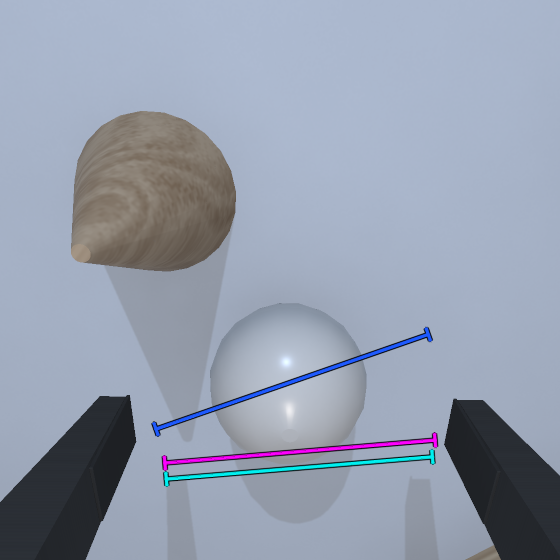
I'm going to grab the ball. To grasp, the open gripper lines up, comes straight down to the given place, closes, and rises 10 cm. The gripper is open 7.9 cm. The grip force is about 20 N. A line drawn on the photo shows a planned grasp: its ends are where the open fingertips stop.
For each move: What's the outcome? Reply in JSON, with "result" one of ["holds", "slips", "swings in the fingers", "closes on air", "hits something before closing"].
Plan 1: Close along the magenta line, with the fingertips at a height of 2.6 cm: {"result": "slips"}
